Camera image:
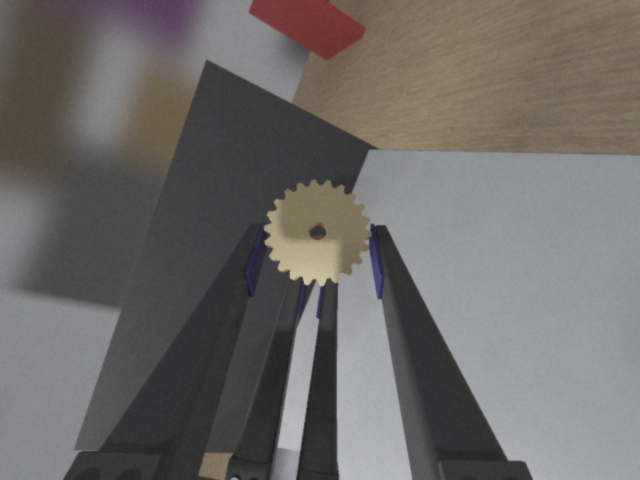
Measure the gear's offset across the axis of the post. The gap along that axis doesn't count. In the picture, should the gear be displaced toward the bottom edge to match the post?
Yes
